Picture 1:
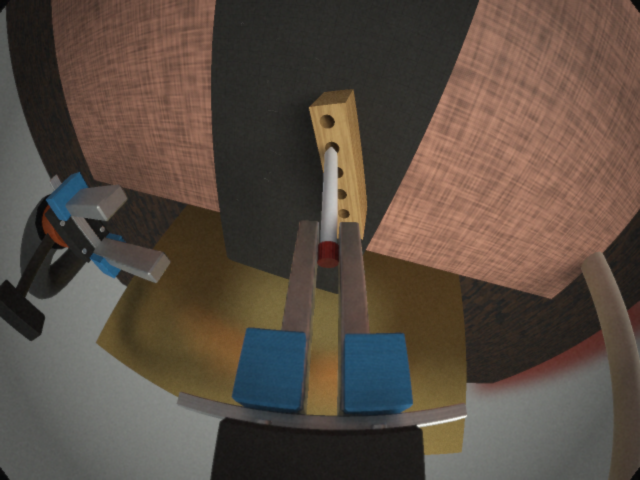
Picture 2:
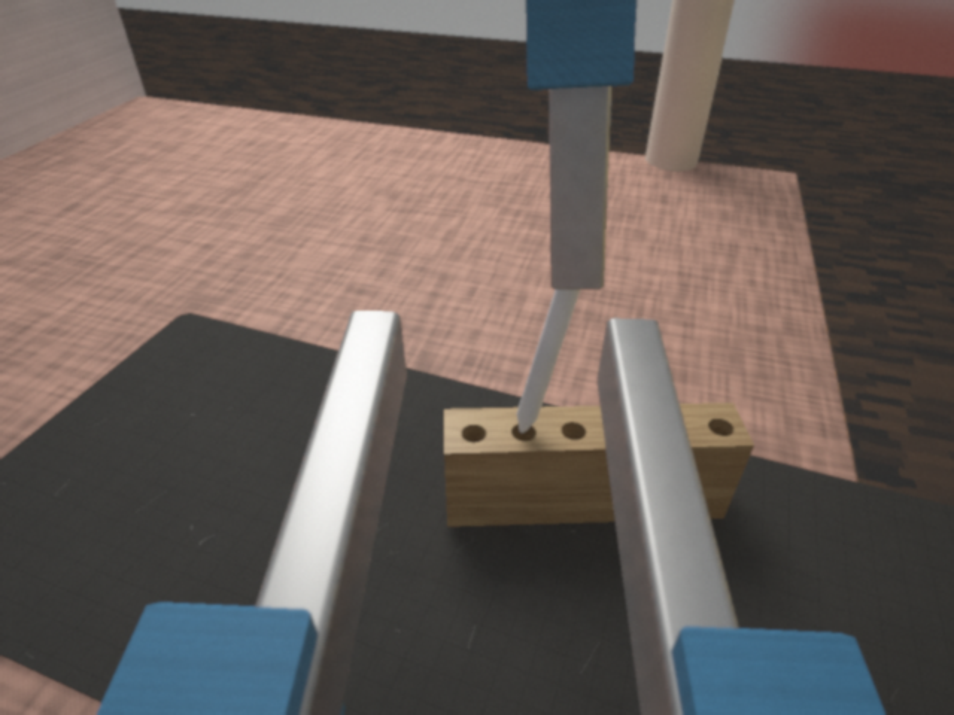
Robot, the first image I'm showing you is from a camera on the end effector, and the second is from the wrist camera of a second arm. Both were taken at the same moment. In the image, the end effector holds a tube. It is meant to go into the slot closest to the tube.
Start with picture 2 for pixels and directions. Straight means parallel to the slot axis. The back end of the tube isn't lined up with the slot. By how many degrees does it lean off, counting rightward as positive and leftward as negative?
+11°
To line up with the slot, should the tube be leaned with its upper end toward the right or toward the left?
Its upper end should be leaned toward the left.
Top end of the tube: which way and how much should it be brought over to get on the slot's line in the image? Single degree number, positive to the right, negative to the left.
-11°
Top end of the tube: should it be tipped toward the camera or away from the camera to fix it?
toward
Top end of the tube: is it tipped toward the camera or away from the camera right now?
away
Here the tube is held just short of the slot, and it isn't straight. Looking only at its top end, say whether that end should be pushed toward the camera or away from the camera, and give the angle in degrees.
Toward the camera, 10°
